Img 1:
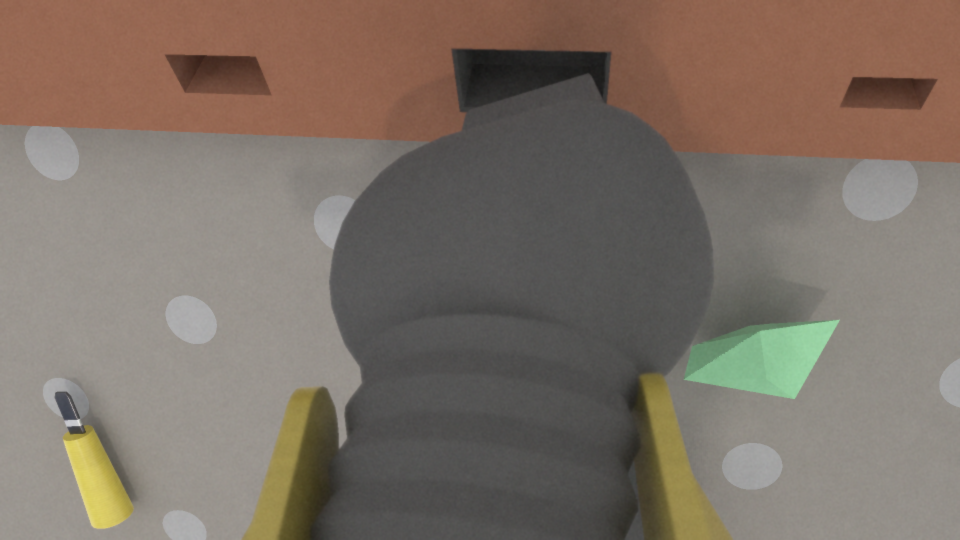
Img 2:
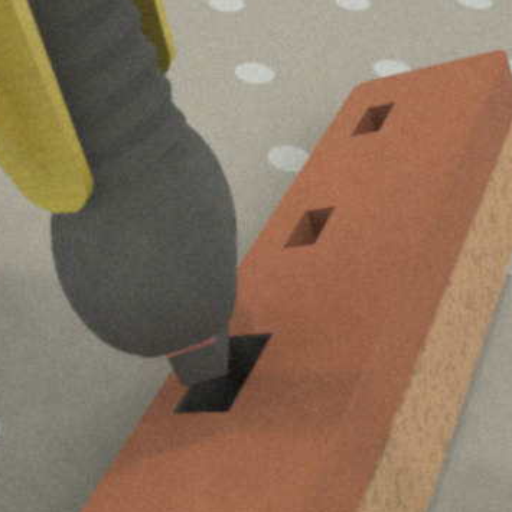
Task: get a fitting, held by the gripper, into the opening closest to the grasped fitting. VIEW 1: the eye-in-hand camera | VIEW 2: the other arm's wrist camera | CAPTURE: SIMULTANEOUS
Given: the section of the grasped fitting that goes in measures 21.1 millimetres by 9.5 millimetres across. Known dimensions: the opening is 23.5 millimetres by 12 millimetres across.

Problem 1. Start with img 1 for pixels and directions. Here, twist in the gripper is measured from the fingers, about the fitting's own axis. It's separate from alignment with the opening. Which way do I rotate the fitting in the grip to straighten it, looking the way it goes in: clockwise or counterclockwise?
clockwise
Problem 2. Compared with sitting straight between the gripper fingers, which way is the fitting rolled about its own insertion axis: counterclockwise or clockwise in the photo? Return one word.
counterclockwise
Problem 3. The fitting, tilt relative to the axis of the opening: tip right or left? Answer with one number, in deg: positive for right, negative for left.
1.6
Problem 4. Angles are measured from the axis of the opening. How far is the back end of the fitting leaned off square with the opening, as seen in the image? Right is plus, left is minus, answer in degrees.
-1.6°
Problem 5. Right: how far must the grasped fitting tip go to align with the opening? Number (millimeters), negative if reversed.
-1.9
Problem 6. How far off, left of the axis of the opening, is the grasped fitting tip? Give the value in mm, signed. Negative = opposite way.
-1.9
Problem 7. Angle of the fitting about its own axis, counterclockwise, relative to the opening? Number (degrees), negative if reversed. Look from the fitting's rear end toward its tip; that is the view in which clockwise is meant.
24.2
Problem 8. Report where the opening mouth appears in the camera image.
[530, 83]
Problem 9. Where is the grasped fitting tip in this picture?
[539, 113]
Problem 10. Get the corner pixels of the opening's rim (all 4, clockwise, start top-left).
[455, 51], [607, 54], [602, 114], [463, 109]
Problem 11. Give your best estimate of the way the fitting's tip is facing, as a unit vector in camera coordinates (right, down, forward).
[0.16, -0.81, 0.56]
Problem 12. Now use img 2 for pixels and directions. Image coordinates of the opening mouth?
[224, 372]
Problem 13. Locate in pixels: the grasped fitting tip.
[207, 352]
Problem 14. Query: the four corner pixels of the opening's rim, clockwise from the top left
[221, 338], [269, 334], [227, 409], [176, 411]
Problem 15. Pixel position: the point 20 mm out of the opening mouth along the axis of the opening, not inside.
[185, 294]
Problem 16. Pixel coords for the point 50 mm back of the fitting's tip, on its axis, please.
[102, 134]
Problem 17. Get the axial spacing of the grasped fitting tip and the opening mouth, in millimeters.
6.8 mm
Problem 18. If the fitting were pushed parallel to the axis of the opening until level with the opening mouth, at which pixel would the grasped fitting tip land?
[220, 378]
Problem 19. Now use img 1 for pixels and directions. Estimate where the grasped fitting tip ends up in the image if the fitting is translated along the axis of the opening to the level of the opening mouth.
[542, 84]
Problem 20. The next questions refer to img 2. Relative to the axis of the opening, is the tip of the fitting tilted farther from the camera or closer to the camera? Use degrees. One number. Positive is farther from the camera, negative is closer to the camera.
-1.2
